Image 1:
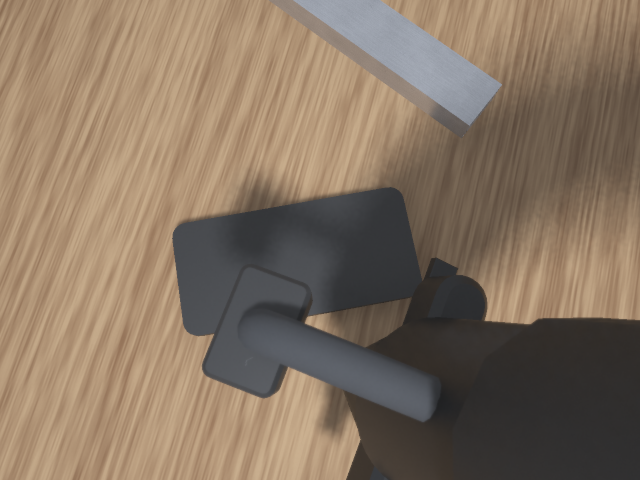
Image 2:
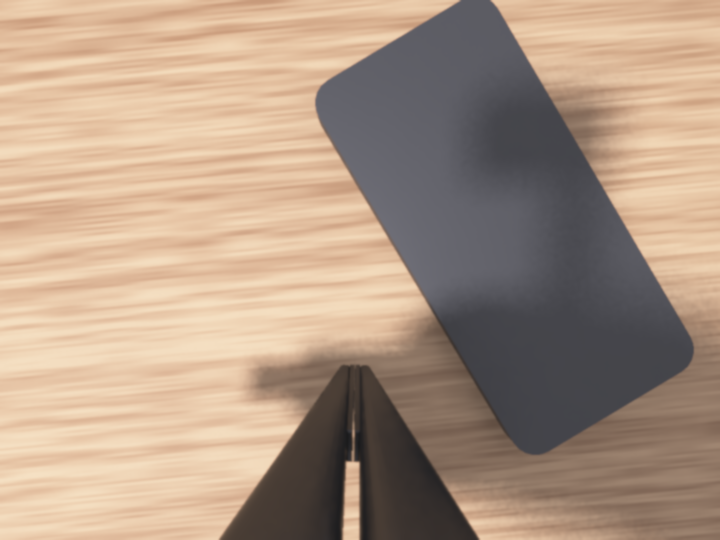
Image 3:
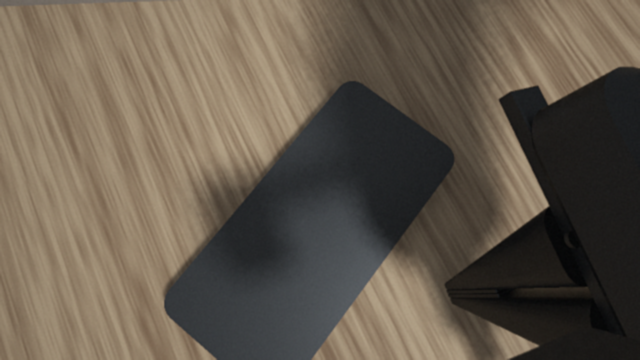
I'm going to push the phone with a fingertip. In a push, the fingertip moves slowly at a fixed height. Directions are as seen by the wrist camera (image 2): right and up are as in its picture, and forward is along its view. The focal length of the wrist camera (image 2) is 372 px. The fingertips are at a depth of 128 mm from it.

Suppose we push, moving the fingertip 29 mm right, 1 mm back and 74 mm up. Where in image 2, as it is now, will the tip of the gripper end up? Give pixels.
(439, 163)

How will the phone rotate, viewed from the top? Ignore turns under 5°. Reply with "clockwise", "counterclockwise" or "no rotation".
clockwise

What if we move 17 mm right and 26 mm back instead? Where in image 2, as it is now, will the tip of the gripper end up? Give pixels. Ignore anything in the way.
(416, 403)

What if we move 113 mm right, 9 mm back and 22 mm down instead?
(705, 454)

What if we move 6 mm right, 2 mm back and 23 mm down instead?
(371, 446)

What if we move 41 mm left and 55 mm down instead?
(236, 535)

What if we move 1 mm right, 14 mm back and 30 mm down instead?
(358, 488)
